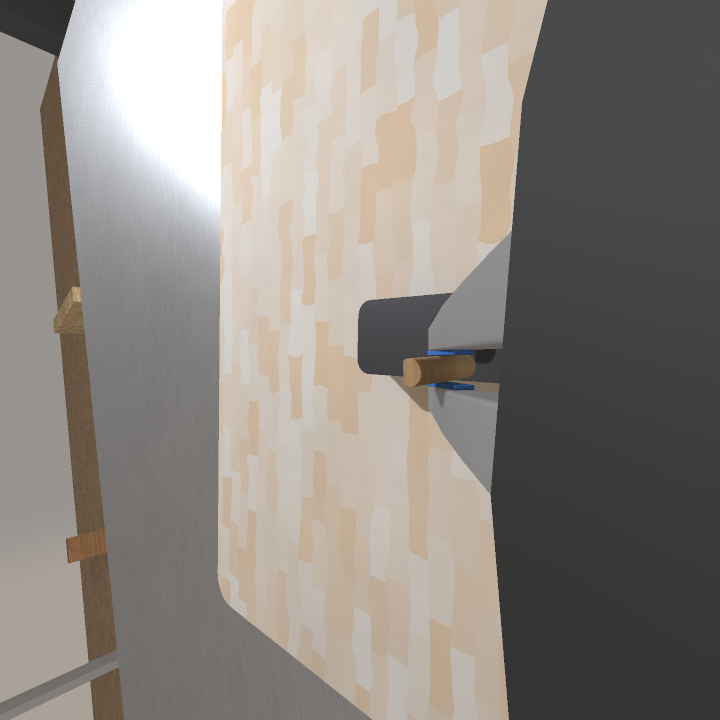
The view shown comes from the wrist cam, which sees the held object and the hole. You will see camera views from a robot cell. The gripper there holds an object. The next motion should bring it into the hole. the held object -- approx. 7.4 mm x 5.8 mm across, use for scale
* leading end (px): (464, 365)
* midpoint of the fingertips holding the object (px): (436, 368)
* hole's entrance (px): (482, 351)
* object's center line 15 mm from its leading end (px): (436, 369)
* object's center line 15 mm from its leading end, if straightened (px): (437, 366)
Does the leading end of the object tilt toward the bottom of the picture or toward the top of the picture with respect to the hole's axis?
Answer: up
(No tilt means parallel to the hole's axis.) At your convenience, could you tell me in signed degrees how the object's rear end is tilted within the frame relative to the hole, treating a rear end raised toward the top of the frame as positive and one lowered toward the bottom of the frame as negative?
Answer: -3°
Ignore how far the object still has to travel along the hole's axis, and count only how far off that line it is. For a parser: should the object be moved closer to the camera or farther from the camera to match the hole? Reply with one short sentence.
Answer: It should be moved farther from the camera.
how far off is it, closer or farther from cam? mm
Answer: closer, 1.0 mm
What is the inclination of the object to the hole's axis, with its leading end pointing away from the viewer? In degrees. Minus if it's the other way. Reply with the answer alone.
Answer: -1
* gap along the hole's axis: 13.8 mm
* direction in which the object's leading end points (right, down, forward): [0.70, -0.06, 0.71]
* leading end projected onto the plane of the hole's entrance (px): (485, 365)
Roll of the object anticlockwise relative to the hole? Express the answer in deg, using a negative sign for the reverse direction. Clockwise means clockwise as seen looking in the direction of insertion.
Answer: +2
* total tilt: 4°
